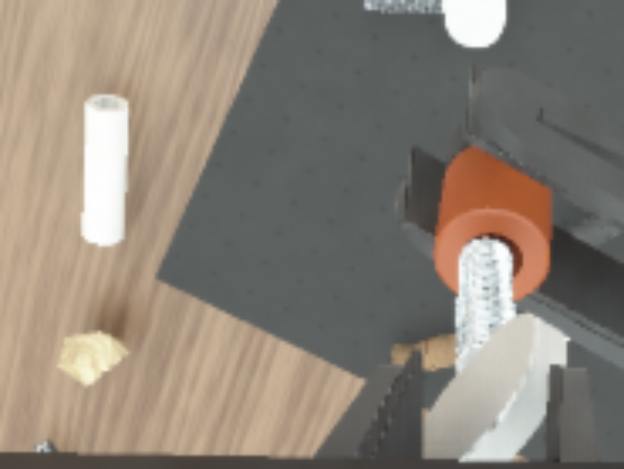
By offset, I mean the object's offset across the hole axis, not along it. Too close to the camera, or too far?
Too close.
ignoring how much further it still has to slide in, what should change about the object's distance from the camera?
make it farther
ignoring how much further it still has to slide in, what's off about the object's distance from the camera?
it's too close
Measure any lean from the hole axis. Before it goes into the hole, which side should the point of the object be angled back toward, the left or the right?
It should be angled back toward the right.
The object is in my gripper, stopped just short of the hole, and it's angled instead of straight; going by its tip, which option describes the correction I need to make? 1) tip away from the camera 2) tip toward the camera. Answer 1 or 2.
2
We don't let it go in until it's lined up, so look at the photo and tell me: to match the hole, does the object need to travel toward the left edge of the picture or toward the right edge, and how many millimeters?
Toward the right edge, 0.7 mm
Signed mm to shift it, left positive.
-0.7 mm
